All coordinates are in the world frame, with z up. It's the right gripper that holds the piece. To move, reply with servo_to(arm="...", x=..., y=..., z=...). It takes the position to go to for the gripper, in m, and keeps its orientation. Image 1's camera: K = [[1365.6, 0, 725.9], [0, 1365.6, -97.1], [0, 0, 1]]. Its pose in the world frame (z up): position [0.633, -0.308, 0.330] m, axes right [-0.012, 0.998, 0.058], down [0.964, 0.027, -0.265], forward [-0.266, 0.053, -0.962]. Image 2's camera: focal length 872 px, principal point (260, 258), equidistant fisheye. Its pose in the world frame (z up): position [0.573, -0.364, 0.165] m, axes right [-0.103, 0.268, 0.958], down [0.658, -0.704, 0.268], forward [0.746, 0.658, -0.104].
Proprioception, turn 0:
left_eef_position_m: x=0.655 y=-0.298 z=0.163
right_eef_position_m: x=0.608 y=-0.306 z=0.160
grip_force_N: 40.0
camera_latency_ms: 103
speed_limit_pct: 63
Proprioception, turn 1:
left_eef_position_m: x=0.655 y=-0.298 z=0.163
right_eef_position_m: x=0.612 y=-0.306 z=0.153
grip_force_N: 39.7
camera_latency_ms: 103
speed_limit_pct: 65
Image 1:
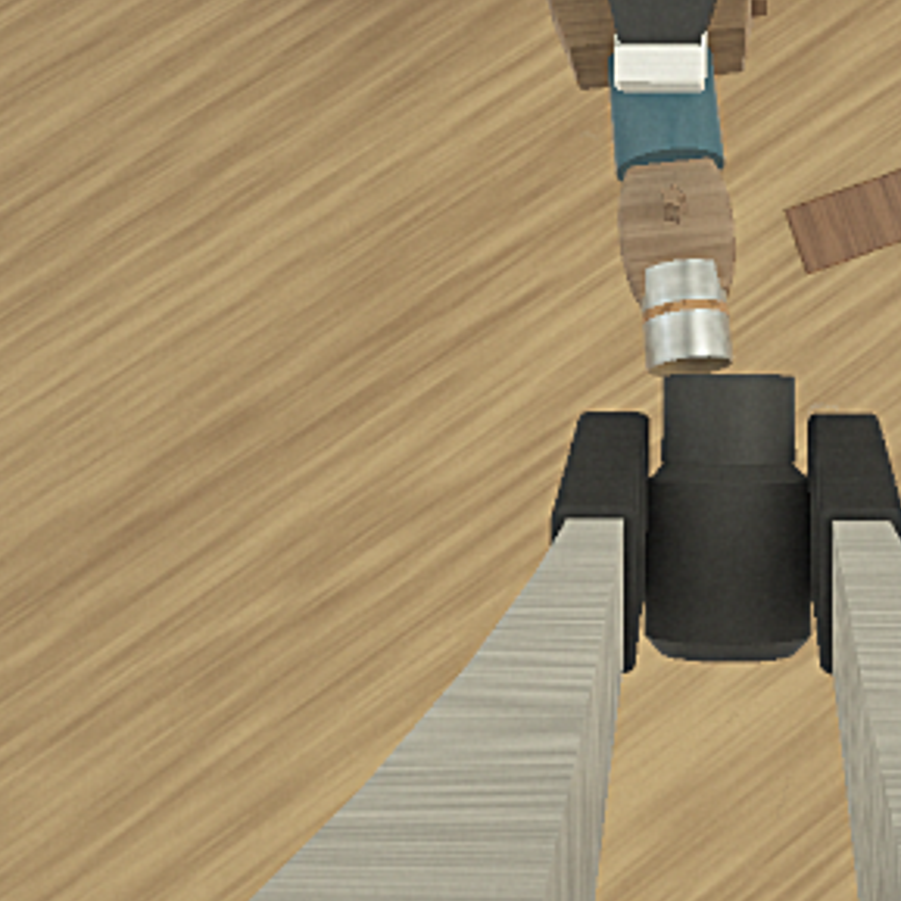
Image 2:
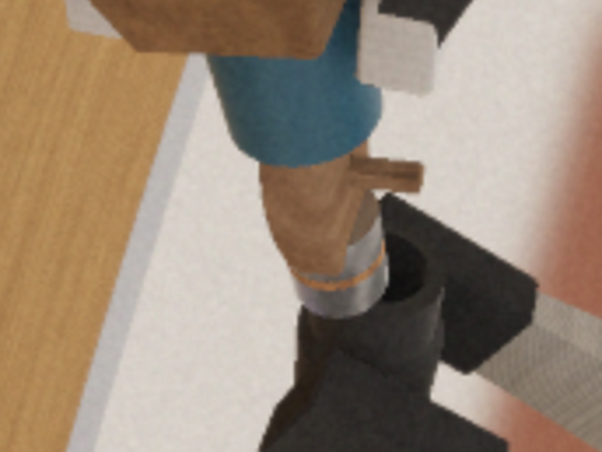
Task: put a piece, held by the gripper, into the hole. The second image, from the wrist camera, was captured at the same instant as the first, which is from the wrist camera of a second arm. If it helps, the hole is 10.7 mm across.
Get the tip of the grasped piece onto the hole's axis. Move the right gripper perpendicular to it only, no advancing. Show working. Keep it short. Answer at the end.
Now at x=0.612 y=-0.306 z=0.153
Move by x=0.000 y=0.004 z=0.004
x: 0.612 + 0.000 = 0.612
y: -0.306 + 0.004 = -0.302
z: 0.153 + 0.004 = 0.157
Answer: servo_to(arm="right", x=0.612, y=-0.302, z=0.157)
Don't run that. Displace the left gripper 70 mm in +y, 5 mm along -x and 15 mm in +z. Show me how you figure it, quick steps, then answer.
Now at x=0.655 y=-0.298 z=0.163
Move by x=-0.005 y=0.070 z=0.015
x: 0.655 - 0.005 = 0.650
y: -0.298 + 0.070 = -0.228
z: 0.163 + 0.015 = 0.178
Answer: servo_to(arm="left", x=0.650, y=-0.228, z=0.178)
